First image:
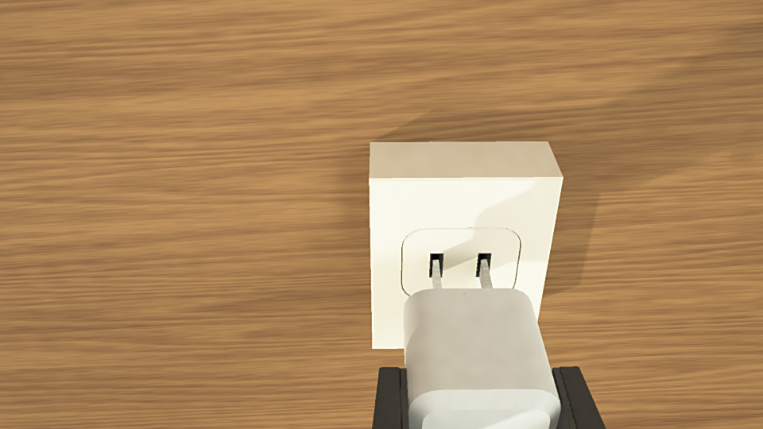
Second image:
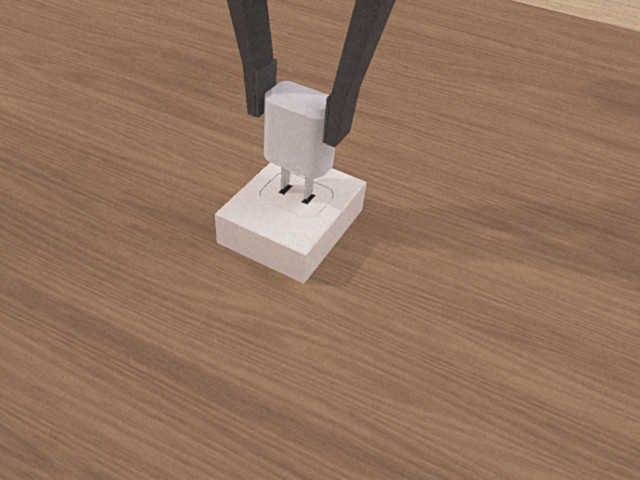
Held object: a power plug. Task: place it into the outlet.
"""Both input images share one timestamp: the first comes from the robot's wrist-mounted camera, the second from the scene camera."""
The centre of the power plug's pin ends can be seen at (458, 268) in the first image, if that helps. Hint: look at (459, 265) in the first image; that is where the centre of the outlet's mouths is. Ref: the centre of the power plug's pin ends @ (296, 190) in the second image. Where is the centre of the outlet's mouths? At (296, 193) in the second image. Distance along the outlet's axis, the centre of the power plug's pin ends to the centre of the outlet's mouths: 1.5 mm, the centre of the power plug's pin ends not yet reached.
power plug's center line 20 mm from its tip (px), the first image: (467, 321)
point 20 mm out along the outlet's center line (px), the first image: (468, 317)
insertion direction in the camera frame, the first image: [0.00, -0.57, 0.82]
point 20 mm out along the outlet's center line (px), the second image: (298, 159)
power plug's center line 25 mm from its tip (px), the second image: (299, 147)
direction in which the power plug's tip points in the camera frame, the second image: [-0.08, 0.71, 0.69]
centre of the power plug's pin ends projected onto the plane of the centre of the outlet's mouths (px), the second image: (296, 193)
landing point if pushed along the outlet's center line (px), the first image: (458, 264)
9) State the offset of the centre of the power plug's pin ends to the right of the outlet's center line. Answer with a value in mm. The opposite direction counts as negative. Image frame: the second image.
-0.2
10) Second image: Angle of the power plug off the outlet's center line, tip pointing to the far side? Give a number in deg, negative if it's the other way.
0.0
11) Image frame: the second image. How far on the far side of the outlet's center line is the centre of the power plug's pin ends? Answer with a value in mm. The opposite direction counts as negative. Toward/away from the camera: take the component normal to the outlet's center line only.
+0.5
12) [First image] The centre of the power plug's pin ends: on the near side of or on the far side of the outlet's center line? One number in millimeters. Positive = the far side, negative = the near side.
-0.4
